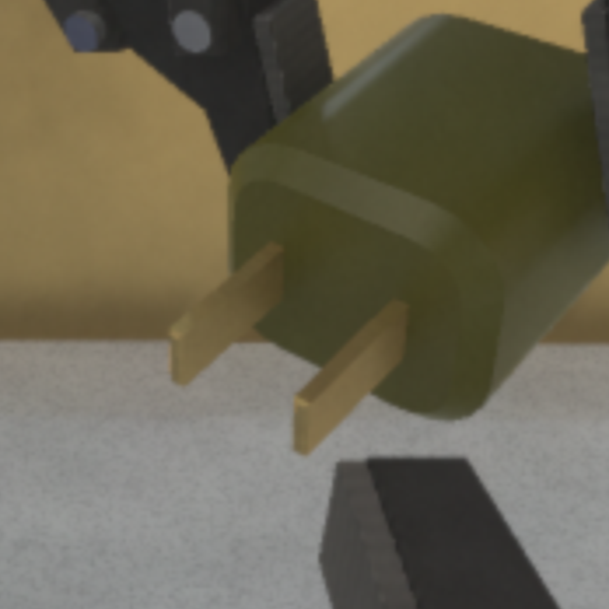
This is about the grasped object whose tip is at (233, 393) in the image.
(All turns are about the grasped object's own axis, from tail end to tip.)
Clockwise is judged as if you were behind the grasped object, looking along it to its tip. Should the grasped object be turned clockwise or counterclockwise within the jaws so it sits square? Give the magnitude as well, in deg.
Clockwise, 17 degrees
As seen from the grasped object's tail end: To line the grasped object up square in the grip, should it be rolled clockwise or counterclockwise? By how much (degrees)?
Clockwise, 17 degrees
